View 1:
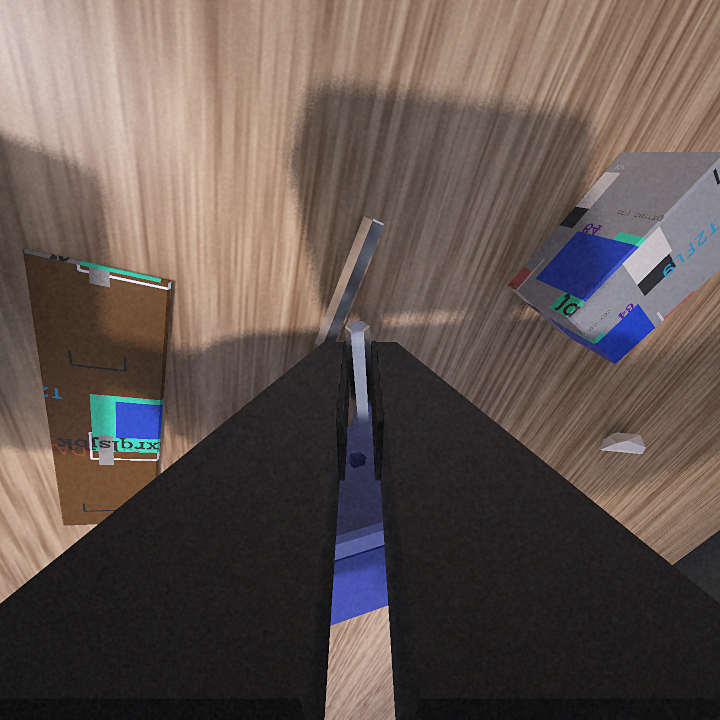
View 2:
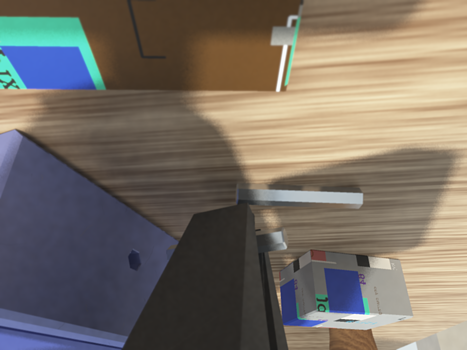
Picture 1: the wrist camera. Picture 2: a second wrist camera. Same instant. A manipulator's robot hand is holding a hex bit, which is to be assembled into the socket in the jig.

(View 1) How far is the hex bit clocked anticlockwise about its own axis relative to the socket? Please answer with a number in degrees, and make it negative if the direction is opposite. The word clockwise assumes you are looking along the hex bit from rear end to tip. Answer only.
-15
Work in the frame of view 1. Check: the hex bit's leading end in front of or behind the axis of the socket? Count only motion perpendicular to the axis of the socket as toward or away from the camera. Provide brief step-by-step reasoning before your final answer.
View 1: tip at [364, 431], socket at [356, 459]
View 2: tip at [170, 255], socket at [135, 260]
Let g be the gap along the axis, d the offset away from view 1's camera, and s the offset to the right in view 1
s ≈ 3.0 mm
In view 1 it looks 7.5 mm out along the axis: 0.62 g + 0.78 d - 0.02 s = 7.5
In view 2 it looks 0.2 mm across the axis (down is positive): -0.83 d + 0.55 s = 0.2
Solving: g = 10.0 mm, d = 1.7 mm
Answer: Behind
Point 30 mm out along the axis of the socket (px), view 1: [349, 382]
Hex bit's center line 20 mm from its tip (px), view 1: [360, 377]
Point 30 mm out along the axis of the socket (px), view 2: [228, 246]
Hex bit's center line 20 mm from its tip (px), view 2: [233, 245]
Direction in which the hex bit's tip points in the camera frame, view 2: [-0.92, 0.20, 0.33]
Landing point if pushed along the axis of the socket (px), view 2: [141, 259]
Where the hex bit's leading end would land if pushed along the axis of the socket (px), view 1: [366, 453]
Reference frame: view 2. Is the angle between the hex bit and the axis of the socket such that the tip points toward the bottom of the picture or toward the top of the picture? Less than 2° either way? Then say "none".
none
